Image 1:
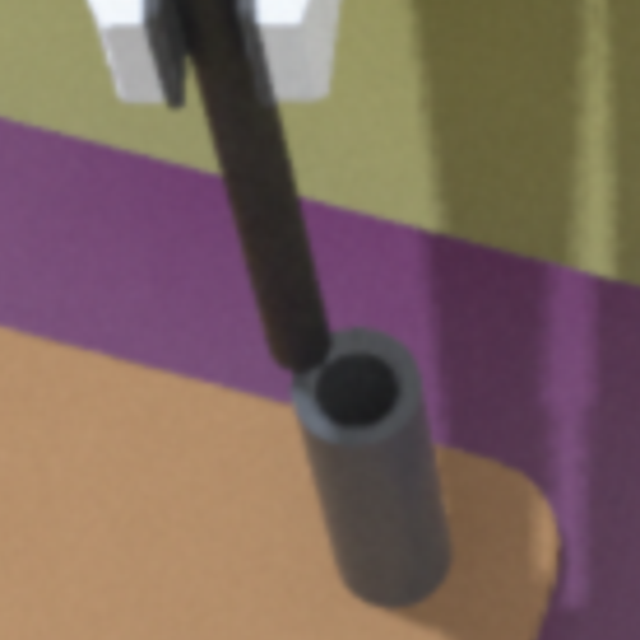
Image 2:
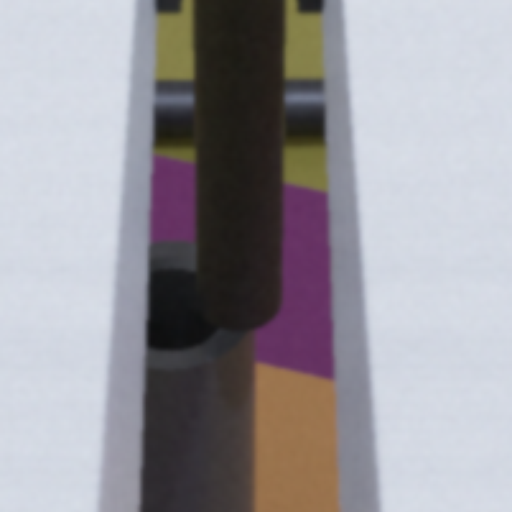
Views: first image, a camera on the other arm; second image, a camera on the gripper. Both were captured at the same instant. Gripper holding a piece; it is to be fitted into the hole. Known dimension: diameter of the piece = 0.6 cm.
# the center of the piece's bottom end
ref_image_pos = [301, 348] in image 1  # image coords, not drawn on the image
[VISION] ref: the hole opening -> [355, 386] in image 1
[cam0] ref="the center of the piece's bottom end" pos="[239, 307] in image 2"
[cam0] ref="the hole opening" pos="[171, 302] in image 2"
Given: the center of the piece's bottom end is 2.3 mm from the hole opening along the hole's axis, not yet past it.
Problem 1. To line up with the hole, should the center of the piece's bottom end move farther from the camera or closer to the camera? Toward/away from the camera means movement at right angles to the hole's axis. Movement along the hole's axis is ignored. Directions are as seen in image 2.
Farther
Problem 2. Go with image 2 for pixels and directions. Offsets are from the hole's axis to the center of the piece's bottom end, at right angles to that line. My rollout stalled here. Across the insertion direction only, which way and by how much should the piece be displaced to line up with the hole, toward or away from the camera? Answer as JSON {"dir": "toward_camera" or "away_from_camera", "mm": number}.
{"dir": "away_from_camera", "mm": 2.7}
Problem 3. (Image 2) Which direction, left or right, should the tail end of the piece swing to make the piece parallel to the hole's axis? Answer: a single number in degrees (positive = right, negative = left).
0
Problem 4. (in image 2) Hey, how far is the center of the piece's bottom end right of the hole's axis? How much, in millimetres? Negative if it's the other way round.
4.8
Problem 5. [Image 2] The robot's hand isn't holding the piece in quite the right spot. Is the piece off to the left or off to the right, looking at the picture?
It's off to the right.
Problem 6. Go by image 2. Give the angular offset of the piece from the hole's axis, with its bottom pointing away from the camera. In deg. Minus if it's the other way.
0
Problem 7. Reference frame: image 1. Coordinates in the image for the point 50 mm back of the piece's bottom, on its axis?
[218, 17]
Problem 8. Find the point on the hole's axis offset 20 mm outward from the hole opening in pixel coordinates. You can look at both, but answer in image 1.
[329, 270]
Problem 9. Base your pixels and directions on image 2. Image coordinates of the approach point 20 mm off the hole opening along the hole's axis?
[166, 90]
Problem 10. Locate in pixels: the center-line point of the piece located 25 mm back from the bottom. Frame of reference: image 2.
[239, 31]
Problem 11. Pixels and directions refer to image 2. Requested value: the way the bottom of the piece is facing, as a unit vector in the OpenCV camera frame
[0.00, 0.85, 0.53]
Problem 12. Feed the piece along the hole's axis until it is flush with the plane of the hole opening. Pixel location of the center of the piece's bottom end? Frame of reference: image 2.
[239, 331]
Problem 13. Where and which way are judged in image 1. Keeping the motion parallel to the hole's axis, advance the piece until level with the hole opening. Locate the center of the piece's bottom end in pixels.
[304, 361]
